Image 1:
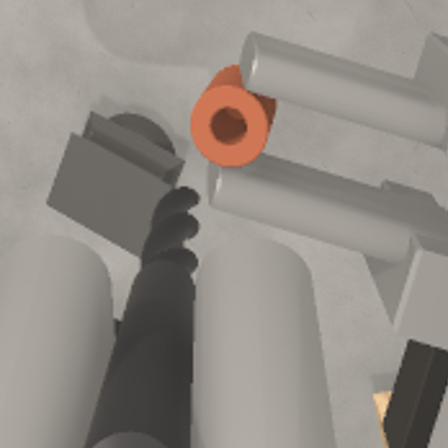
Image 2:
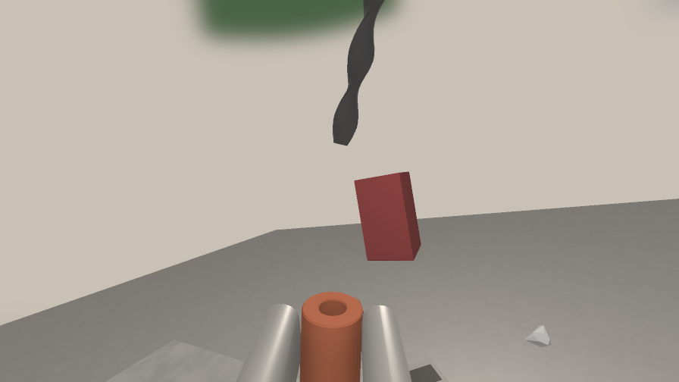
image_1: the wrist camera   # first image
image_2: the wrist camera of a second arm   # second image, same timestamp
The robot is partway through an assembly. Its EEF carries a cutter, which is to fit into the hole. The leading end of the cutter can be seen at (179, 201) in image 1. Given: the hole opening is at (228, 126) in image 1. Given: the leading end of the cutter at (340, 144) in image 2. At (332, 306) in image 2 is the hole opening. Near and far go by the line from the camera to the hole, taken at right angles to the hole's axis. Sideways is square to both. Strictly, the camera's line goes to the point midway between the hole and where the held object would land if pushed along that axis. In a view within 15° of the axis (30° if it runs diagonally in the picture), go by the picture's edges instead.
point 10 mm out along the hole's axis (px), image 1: (222, 139)
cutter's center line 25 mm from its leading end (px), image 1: (172, 239)
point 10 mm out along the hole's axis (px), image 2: (333, 274)
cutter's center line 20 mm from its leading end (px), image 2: (356, 74)
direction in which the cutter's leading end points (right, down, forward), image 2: [-0.23, 0.96, 0.17]
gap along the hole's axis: 48.9 mm
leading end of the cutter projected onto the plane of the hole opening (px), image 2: (334, 303)
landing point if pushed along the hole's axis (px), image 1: (221, 121)

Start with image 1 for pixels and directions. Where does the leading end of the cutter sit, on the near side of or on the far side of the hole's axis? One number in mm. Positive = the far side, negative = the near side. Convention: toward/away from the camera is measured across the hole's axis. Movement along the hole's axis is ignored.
-0.2

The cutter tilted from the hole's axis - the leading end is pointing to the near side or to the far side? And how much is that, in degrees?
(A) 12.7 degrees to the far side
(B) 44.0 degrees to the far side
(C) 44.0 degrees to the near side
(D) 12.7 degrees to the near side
A

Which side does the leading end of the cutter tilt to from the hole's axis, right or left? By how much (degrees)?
4.1 degrees left

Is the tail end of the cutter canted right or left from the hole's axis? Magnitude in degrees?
4.1 degrees right
